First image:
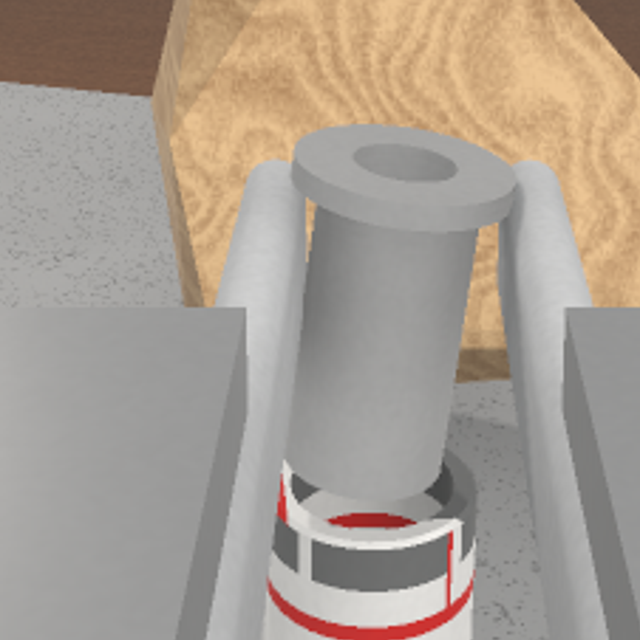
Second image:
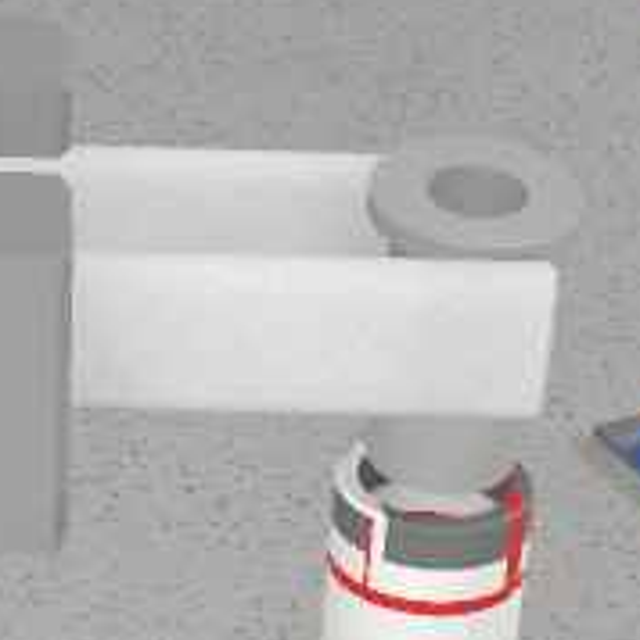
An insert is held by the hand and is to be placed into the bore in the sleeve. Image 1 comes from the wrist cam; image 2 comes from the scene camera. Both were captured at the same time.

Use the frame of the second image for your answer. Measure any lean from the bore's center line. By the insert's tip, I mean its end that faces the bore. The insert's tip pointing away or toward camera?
away
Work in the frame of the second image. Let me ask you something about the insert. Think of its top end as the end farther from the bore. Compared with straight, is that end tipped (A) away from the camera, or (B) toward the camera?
B
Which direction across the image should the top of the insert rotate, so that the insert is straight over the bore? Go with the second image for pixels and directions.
Left
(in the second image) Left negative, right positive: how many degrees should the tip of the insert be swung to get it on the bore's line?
2°
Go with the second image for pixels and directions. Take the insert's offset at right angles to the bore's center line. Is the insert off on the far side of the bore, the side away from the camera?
Yes
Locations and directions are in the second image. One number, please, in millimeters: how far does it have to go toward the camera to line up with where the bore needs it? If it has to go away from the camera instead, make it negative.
+0.9 mm
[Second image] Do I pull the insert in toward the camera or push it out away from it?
Pull it in toward the camera, 0.9 mm.
